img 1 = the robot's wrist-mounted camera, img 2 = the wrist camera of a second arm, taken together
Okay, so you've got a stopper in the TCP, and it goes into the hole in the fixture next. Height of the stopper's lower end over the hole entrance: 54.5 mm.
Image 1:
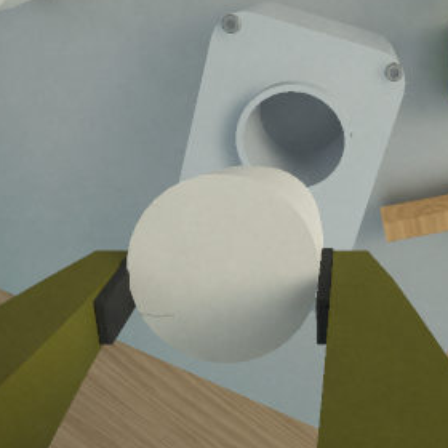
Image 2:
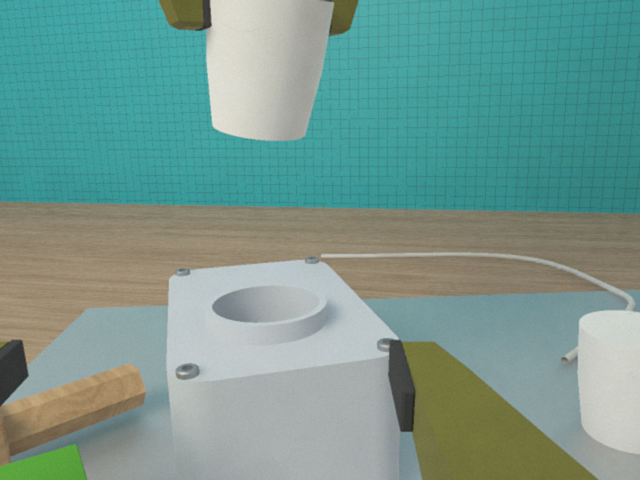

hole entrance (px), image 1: (293, 141)
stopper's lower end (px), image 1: (263, 222)
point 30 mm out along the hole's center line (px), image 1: (283, 172)
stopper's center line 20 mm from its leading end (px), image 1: (245, 244)
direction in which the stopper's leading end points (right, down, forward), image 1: [0.05, -0.09, 0.99]
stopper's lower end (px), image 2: (259, 128)
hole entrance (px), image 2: (266, 302)
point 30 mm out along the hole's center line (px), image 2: (261, 210)
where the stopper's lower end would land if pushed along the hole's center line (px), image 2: (267, 297)
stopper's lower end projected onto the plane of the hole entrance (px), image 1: (286, 153)
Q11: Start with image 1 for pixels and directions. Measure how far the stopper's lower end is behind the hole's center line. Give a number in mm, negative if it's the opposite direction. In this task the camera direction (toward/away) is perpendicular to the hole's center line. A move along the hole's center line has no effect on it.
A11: 4.7
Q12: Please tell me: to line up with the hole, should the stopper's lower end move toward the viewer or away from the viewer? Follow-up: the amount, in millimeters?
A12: 4.7 mm toward
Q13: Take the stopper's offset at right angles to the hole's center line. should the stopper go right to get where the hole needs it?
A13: yes
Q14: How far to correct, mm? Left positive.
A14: -1.1 mm
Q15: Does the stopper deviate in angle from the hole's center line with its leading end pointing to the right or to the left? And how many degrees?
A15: 7 degrees right
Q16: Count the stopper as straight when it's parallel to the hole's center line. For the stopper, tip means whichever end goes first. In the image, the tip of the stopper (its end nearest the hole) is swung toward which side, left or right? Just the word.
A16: right
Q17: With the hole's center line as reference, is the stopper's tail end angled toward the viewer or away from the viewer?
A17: toward
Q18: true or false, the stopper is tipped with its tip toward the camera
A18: false
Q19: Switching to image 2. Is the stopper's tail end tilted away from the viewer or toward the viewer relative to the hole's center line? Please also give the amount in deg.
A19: 10 degrees toward
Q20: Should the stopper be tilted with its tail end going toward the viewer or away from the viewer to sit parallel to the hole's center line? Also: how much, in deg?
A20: 10 degrees away
